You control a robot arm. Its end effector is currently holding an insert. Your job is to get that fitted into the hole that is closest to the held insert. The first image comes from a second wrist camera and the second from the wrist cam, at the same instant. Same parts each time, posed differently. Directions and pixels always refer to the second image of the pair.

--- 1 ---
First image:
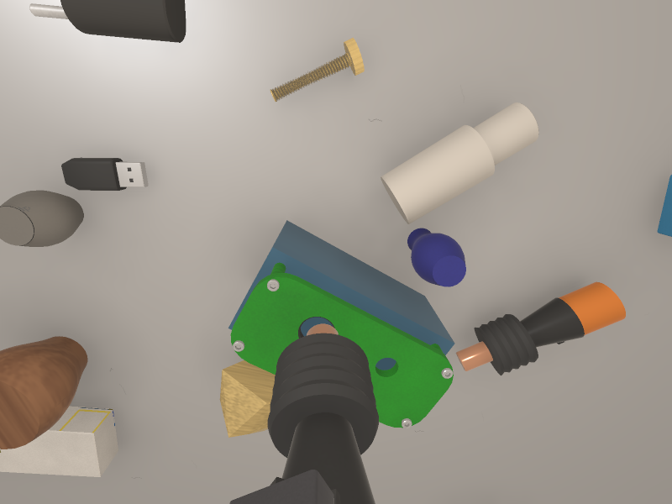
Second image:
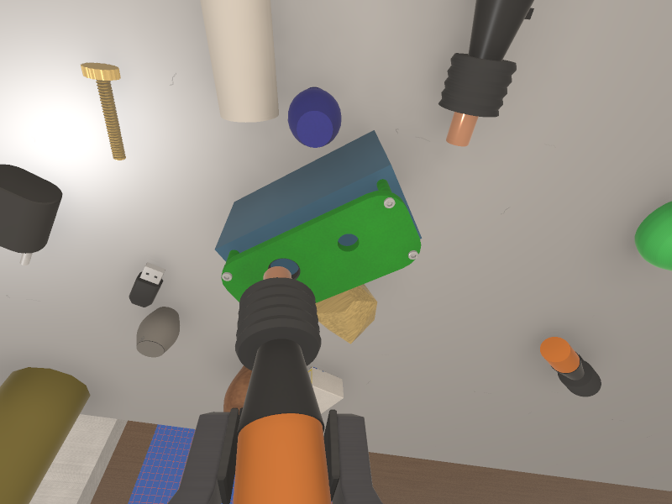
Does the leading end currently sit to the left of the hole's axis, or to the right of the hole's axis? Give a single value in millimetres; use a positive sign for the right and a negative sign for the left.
-3
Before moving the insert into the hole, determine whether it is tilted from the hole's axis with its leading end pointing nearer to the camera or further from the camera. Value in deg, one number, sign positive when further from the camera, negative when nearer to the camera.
-1
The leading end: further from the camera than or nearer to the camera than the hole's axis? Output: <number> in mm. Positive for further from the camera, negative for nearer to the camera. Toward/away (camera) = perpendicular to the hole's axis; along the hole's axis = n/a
-4
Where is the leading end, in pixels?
[277, 276]

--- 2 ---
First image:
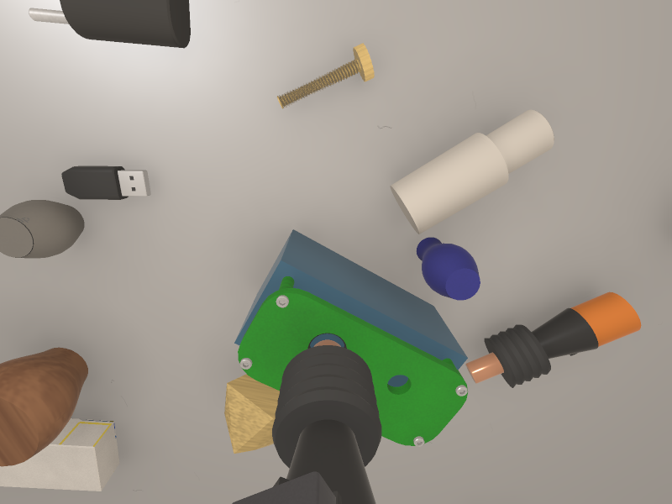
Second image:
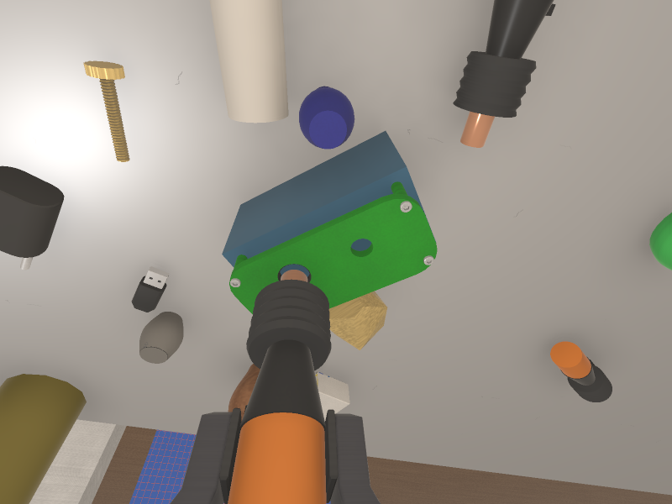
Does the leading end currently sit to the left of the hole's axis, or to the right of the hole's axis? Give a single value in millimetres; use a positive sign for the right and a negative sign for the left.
0
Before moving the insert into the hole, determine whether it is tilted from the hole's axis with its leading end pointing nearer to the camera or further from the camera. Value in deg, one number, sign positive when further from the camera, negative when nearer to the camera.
0
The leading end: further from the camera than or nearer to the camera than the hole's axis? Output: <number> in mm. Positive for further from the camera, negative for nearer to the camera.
0
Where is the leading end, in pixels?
[294, 279]

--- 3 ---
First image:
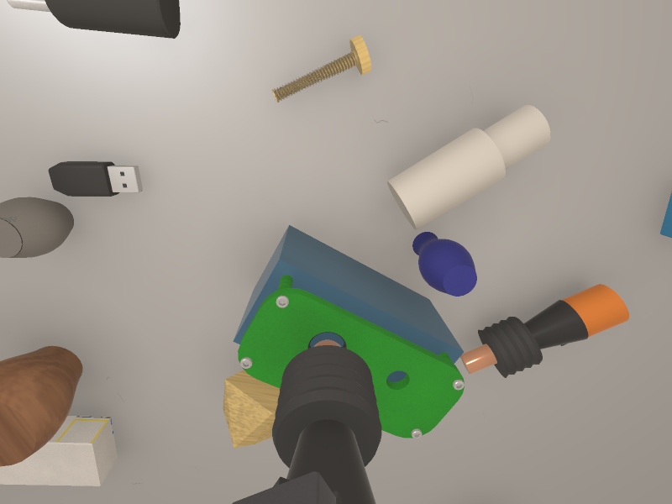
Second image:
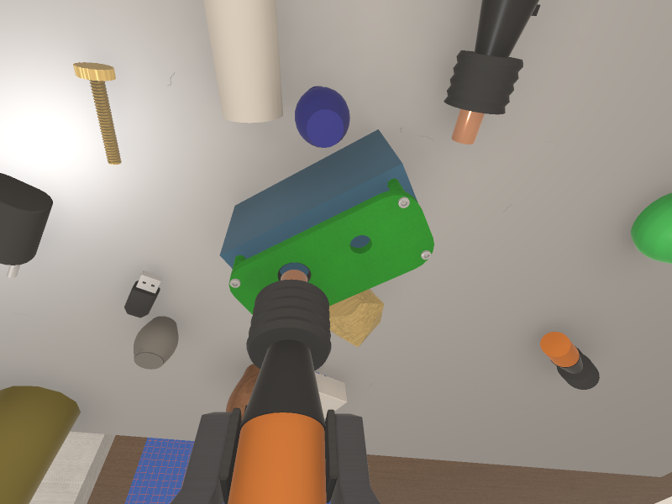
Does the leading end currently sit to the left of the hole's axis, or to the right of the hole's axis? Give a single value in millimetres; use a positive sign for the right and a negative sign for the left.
0
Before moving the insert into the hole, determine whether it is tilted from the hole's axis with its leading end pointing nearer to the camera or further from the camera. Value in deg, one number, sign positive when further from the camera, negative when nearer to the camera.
0
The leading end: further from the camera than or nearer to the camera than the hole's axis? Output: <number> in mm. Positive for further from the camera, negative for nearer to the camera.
0
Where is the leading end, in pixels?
[294, 279]
